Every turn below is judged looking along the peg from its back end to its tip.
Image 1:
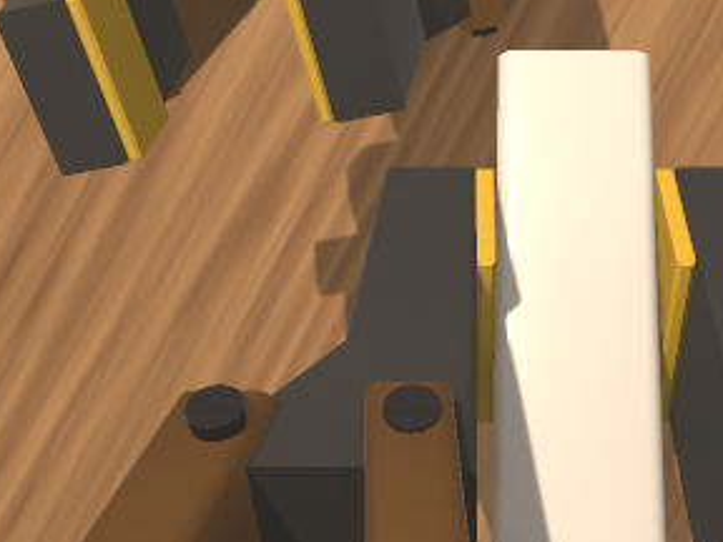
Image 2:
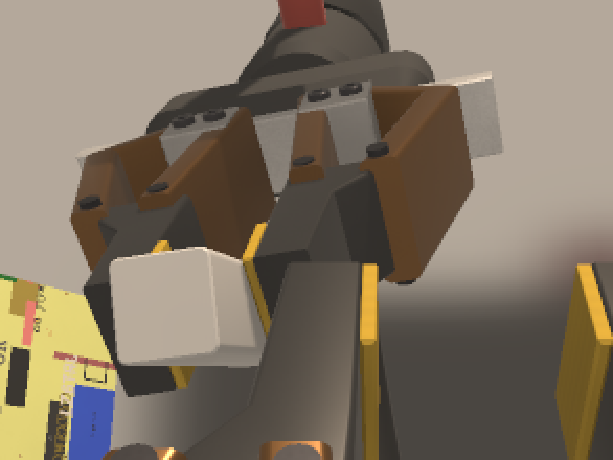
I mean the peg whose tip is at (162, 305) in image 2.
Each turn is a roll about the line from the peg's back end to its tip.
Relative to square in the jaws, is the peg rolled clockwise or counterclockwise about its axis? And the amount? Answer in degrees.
counterclockwise, 2°
